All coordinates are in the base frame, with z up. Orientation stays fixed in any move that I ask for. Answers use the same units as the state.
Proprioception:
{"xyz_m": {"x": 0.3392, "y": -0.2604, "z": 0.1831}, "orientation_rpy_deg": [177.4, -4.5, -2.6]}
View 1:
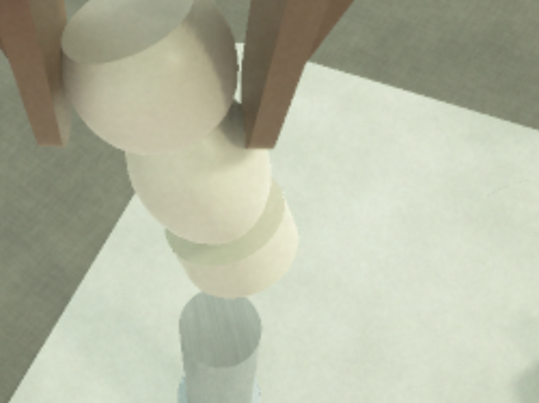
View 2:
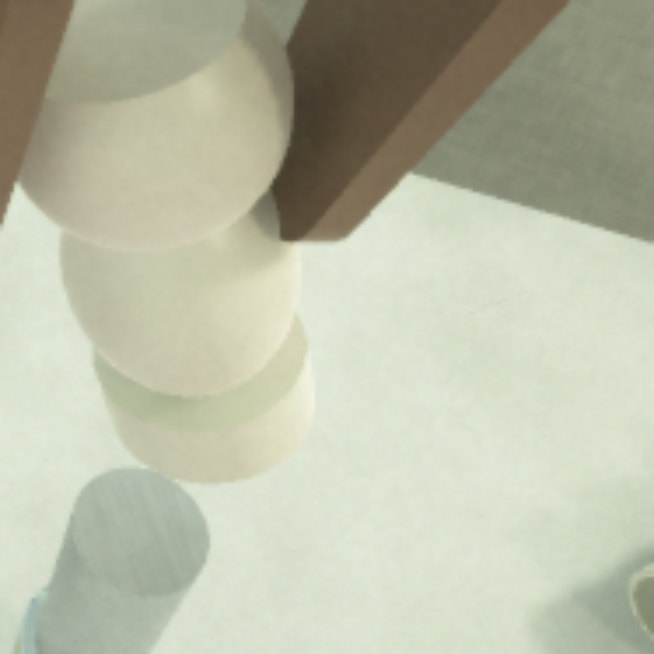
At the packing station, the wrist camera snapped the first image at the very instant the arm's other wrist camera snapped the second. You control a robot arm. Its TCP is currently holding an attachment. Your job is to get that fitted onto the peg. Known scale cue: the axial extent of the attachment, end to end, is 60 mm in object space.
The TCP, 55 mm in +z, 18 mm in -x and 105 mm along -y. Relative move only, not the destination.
{"x": -0.0180, "y": -0.1050, "z": 0.0550}
